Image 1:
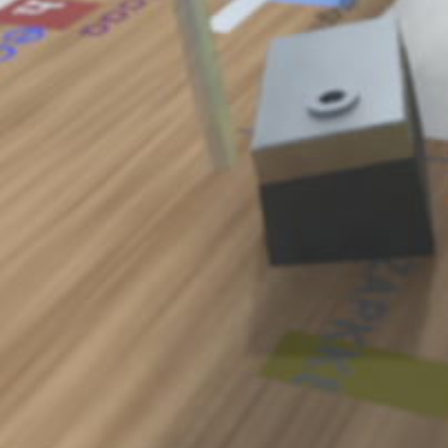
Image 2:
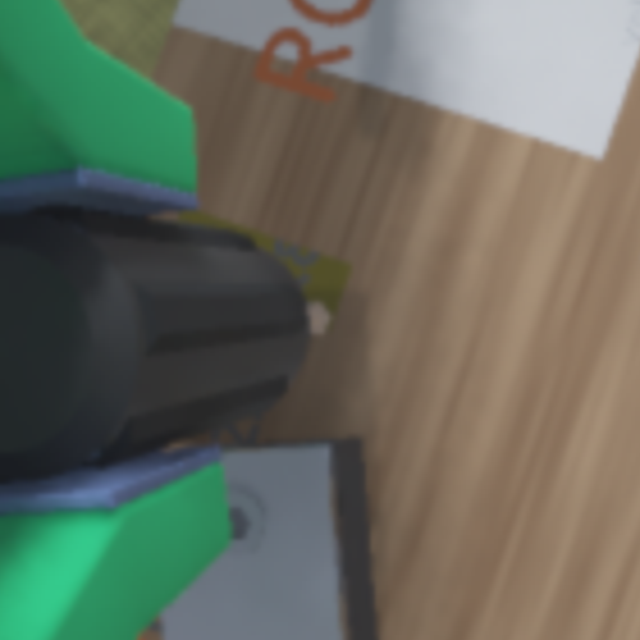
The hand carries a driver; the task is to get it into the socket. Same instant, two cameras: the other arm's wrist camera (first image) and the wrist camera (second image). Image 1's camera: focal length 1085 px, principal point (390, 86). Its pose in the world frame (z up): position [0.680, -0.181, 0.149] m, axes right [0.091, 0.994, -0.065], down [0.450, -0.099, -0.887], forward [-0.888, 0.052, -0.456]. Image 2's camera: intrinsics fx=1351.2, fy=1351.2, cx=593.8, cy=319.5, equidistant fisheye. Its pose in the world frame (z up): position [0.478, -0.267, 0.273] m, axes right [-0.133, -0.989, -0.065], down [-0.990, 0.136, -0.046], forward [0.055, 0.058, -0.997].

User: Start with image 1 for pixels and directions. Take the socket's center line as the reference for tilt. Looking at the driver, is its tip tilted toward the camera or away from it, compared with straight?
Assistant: toward
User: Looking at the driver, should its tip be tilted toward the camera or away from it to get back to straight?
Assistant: away
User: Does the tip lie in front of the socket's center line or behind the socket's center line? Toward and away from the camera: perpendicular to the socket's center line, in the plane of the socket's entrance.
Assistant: In front
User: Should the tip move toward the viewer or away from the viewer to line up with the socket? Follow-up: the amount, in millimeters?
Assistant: Away, 31.9 mm
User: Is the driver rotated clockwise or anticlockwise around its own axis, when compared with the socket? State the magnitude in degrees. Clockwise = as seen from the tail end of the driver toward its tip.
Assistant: Hard to tell from this view: somewhere between 21° clockwise and 11° anticlockwise. I'd look again from closer, or from another side.
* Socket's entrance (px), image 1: (332, 96)
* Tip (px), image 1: (223, 165)
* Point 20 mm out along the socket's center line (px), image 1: (312, 17)
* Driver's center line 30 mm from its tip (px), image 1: (193, 20)
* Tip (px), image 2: (314, 318)
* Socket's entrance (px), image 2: (232, 523)
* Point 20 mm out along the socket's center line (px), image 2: (209, 534)
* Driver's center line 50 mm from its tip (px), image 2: (240, 325)
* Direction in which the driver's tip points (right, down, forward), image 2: [0.00, -0.02, 1.00]
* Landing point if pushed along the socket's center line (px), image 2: (320, 321)
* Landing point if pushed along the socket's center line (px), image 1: (234, 200)
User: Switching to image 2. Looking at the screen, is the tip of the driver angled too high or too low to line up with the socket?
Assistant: Too high
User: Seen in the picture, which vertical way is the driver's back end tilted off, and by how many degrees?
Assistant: Down, 4°
